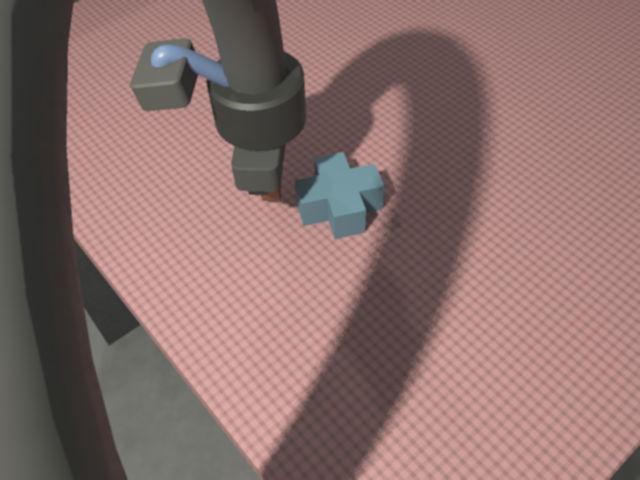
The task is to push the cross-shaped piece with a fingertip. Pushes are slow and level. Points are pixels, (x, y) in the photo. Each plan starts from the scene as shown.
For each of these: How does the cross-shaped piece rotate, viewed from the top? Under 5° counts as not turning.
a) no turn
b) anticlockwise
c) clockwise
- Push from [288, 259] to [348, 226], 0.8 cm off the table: b
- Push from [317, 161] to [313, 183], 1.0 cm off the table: b
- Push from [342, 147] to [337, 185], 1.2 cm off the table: a
